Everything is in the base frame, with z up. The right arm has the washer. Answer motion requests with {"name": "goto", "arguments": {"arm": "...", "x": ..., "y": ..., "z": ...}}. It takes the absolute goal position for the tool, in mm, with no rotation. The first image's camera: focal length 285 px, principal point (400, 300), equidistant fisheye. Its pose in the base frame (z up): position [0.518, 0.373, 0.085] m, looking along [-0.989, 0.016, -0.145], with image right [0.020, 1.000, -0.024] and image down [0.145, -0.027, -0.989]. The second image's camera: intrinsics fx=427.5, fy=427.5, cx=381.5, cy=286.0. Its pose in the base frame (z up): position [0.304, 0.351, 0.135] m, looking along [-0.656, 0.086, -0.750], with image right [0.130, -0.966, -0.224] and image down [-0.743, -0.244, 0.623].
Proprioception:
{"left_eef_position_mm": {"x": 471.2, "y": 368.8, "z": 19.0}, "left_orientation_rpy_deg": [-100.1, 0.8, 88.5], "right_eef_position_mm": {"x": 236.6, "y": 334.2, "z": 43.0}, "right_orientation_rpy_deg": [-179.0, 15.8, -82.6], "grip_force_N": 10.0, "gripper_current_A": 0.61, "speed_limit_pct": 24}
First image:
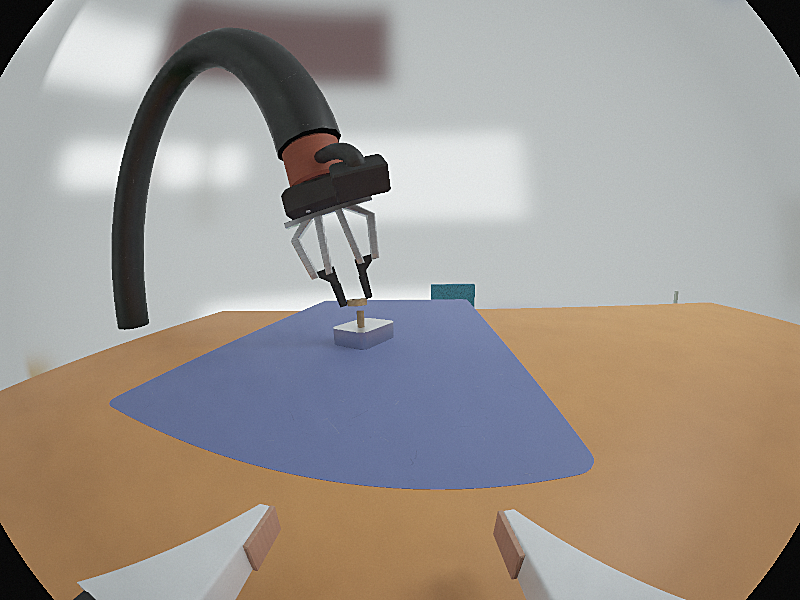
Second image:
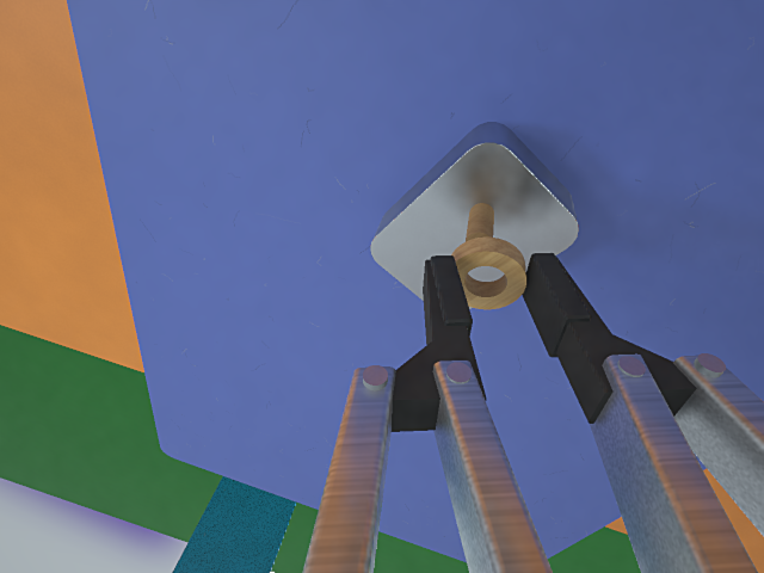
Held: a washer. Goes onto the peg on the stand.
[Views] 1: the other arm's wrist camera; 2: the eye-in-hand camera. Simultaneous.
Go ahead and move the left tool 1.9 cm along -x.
{"name": "goto", "arguments": {"arm": "left", "x": 452.2, "y": 368.8, "z": 19.0}}
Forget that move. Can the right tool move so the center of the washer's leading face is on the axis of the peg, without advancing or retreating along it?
{"name": "goto", "arguments": {"arm": "right", "x": 239.7, "y": 337.4, "z": 43.0}}
